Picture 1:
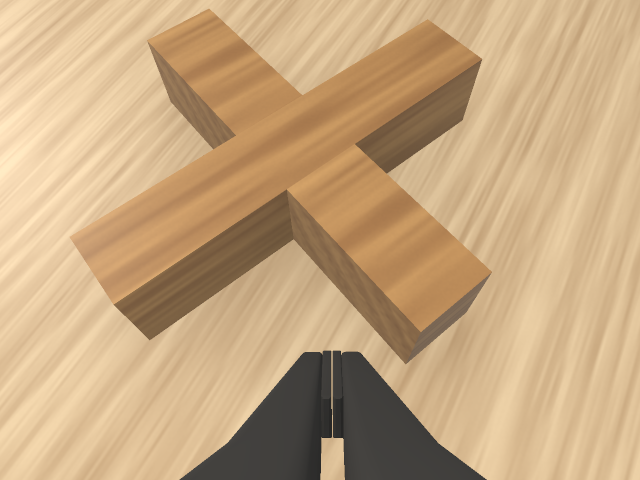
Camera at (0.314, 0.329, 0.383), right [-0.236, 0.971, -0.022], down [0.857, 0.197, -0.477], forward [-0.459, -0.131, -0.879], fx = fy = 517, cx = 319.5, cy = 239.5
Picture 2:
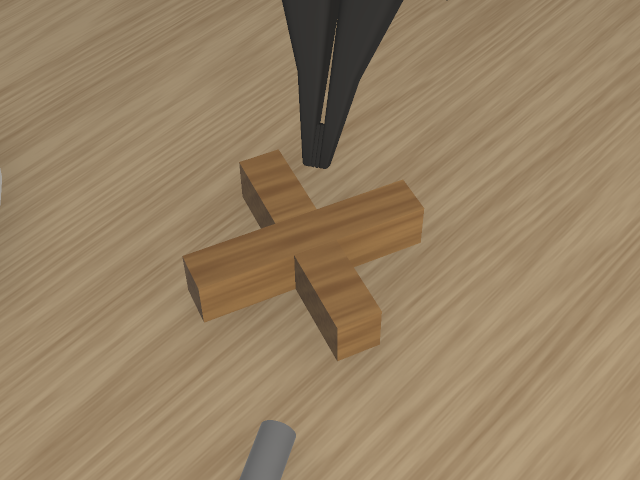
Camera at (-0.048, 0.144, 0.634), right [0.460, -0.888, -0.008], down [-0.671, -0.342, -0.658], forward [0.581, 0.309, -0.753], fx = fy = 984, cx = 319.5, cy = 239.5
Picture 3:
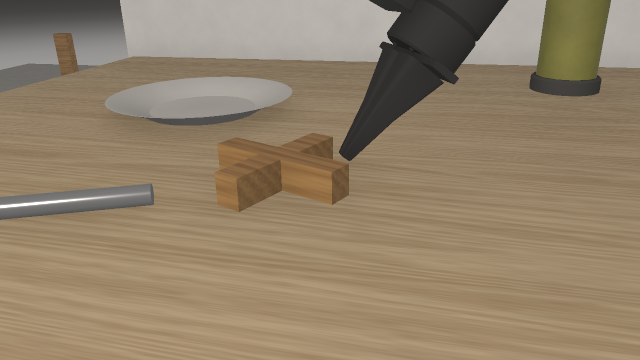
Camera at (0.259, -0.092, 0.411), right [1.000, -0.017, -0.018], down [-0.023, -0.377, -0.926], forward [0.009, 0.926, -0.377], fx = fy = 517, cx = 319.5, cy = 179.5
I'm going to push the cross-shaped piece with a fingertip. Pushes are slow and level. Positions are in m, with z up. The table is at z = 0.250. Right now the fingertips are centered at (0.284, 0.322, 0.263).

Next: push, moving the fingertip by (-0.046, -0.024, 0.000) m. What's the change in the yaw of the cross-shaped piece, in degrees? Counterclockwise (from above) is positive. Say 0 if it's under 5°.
0

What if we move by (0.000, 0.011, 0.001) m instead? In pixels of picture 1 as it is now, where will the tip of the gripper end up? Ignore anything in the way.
(379, 377)
